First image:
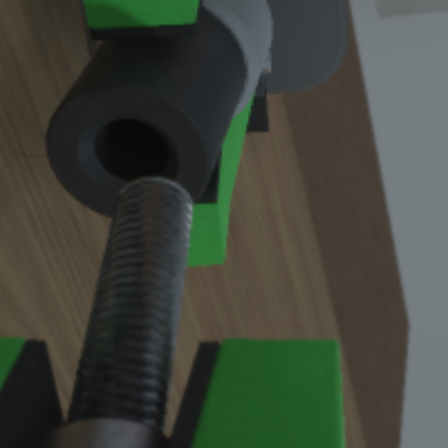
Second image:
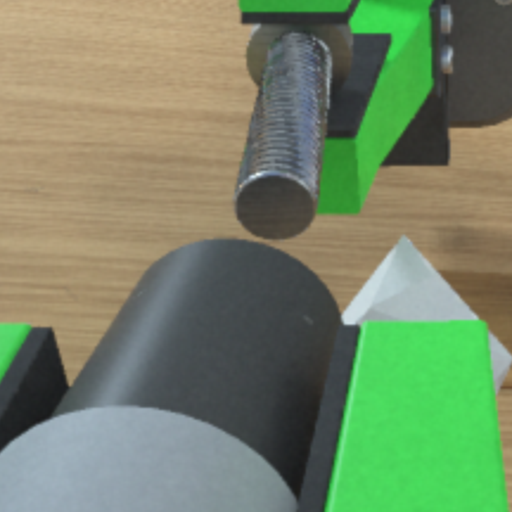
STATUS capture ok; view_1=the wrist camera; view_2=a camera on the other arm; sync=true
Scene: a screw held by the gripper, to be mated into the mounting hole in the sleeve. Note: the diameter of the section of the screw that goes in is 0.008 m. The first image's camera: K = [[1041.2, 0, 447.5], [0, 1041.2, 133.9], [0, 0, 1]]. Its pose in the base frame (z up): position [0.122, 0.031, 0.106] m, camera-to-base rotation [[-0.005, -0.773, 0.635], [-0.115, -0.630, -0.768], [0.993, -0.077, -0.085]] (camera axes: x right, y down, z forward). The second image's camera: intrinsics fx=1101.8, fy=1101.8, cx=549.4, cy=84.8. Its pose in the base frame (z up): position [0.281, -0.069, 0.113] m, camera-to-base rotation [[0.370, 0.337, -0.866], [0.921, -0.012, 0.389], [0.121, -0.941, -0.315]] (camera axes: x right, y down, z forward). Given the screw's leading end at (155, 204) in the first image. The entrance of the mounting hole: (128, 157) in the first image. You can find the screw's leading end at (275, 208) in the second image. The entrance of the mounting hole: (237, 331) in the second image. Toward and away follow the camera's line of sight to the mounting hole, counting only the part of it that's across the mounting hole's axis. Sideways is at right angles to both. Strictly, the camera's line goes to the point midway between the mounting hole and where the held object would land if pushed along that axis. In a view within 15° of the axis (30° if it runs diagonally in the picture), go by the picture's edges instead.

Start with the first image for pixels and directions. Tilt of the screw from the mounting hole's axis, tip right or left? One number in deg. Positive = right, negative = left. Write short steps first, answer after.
Tip at (155, 204)
20 mm back along its center line: (129, 351)
If it were straight, that would be at (98, 332)
The difference has a component of 36.1 px right
At about 11.72 px/mm, that's 36.1 / 11.72 = 3.1 mm
Its tail end leans asin(3.1 / 20) = 9° that way, so its tip points left
So: -9
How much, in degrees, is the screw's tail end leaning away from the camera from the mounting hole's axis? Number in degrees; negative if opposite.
3
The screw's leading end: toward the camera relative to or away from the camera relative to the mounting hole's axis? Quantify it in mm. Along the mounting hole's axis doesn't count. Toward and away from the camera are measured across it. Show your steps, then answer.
The first image: tip at (155, 204), mounting hole at (128, 157)
The second image: tip at (275, 208), mounting hole at (237, 331)
Let g be the gap along the axis, d the offset away from the first image's camera, and s the offset to the right in the first image
s ≈ 4.7 mm
In the first image it looks 3.2 mm out along the axis: 0.57 g + 0.82 d - 0.03 s = 3.2
In the second image it looks 11.6 mm out along the axis: 0.59 g - 0.65 d + 0.48 s = 11.6
Solving: g = 11.5 mm, d = -3.9 mm
So: Toward, 3.9 mm
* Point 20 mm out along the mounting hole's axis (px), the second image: (285, 222)
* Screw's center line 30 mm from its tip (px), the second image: (297, 68)
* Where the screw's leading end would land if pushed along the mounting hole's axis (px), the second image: (245, 270)
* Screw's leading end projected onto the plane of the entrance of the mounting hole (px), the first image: (180, 148)
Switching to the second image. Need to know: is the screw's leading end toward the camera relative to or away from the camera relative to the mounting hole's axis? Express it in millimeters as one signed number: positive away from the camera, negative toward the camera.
-6.0
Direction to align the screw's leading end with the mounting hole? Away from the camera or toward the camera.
Away
